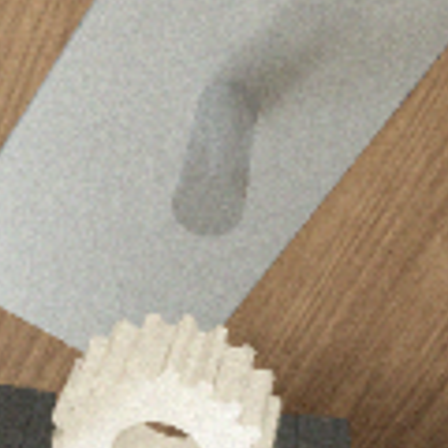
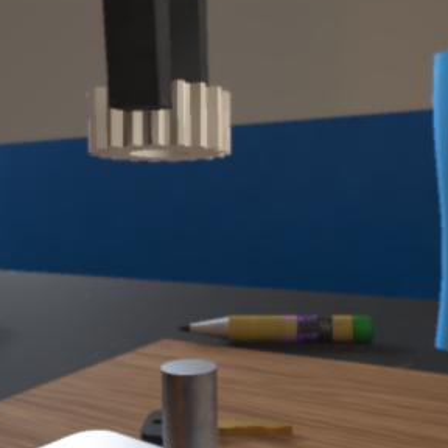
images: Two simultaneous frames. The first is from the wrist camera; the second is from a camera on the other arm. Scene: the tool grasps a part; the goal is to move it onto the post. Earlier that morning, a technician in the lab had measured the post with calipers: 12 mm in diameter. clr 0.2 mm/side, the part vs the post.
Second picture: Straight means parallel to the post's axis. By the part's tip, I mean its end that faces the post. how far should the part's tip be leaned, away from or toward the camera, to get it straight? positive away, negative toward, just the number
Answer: +4°
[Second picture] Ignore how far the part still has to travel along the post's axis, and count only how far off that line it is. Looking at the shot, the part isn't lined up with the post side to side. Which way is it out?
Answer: Left
